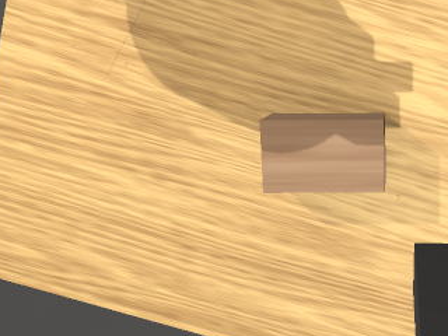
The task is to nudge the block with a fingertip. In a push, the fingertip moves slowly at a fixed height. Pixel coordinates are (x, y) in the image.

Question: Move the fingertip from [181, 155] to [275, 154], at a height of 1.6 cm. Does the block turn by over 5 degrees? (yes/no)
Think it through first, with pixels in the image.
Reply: In the image, it goes mostly right.
The center of mass is at [326, 151].
The push's line passes through the center of mass.
Pushing right, through the center of mass, slides it with almost no turn.
Answer: no
